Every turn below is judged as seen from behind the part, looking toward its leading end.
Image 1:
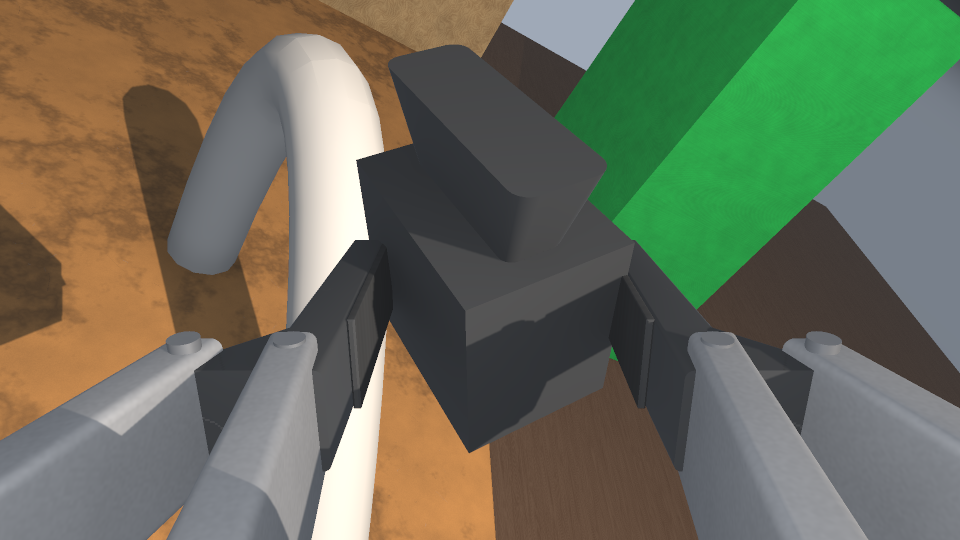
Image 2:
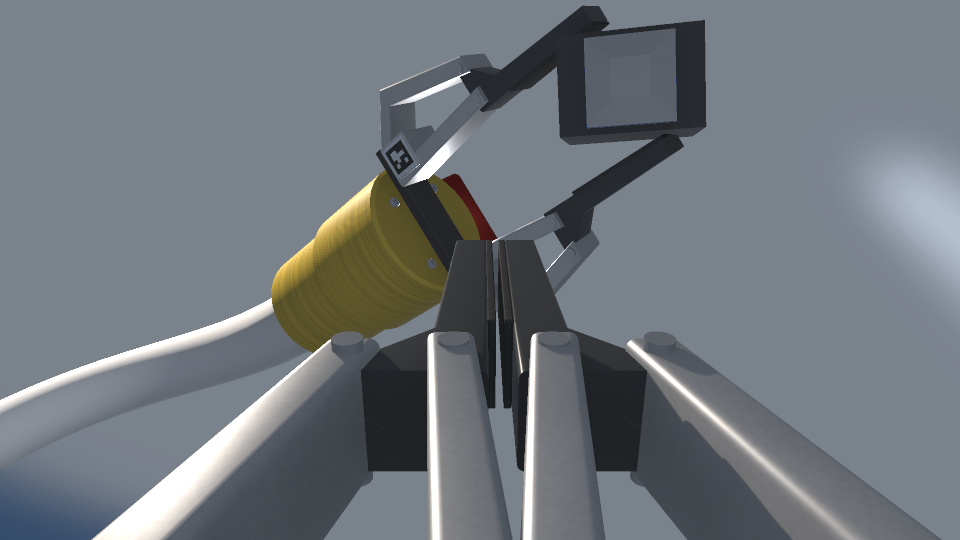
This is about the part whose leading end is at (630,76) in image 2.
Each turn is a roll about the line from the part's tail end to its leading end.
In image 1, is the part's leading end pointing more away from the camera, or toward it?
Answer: Away
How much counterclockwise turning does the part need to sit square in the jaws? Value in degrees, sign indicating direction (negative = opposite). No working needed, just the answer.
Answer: -28.8
